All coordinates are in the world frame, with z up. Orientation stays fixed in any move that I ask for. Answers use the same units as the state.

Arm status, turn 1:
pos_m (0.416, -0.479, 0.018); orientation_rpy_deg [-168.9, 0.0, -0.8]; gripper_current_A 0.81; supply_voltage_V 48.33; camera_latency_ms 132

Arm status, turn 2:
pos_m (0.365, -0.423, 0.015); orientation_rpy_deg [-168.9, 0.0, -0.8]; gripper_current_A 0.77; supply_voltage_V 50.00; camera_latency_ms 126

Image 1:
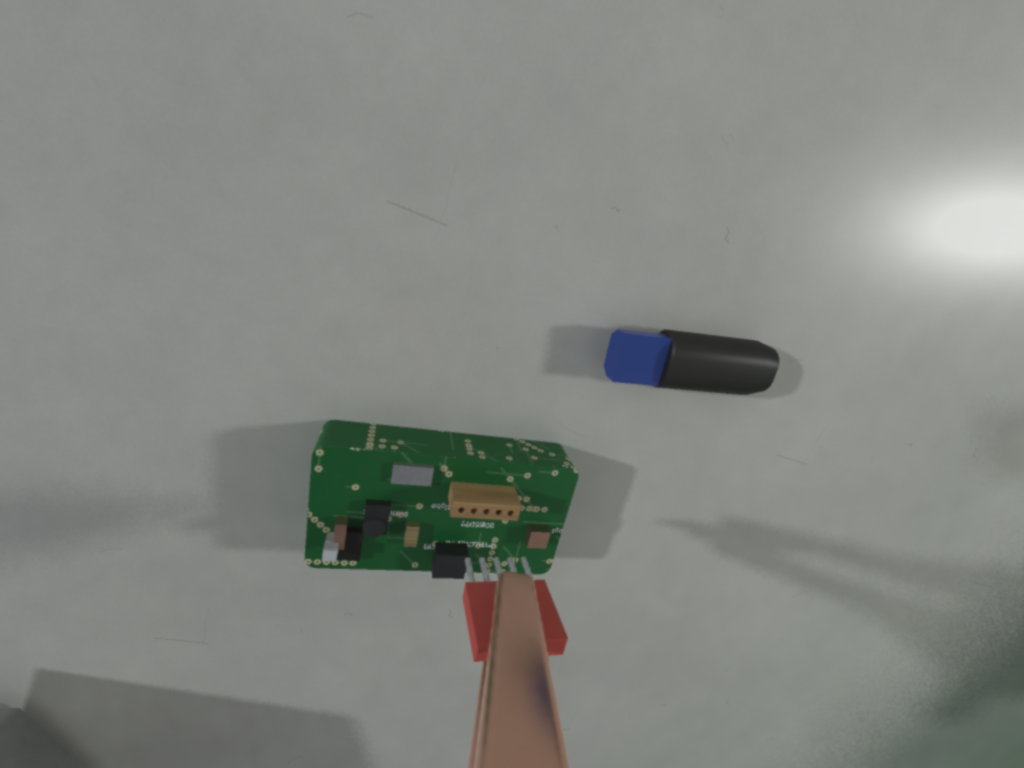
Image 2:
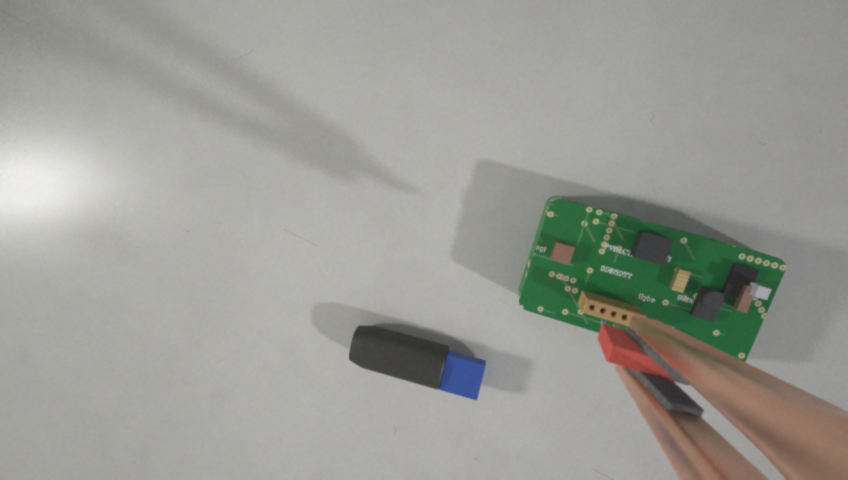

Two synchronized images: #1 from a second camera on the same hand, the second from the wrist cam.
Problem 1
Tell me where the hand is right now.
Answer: (0.365, -0.423, 0.015)

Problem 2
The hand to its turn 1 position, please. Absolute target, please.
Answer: (0.416, -0.479, 0.018)
